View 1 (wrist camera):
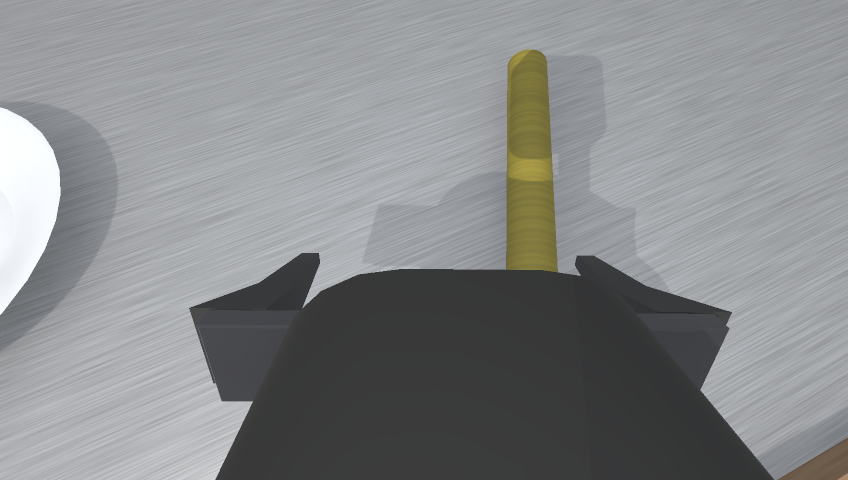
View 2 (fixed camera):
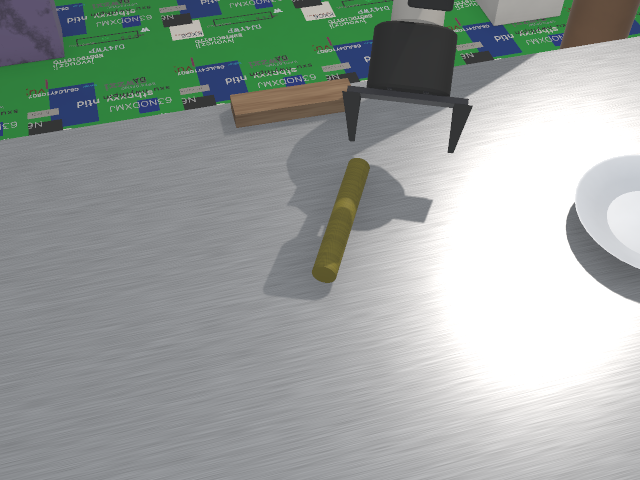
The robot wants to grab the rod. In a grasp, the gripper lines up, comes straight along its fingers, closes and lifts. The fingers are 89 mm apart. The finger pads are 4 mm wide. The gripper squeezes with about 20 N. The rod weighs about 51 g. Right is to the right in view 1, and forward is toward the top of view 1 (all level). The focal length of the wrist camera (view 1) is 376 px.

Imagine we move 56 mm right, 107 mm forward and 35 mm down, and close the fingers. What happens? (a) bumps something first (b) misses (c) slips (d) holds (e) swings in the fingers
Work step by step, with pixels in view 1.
Open fingertips: [458, 98] and [620, 100]
Their height above the table: 14 mm
Way in: clear.
The fingers overlap it by 15 mm from their tips.
Width at the pads: 21 mm
Once gripped, the pads press on it about 15° from head-on.
Weight: about 51 g
Center of mass: [529, 167]
The pads can hold that.
Answer: d

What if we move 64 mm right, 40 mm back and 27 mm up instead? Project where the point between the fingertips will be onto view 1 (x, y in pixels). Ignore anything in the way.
[727, 377]

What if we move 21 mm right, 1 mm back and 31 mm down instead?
[493, 287]
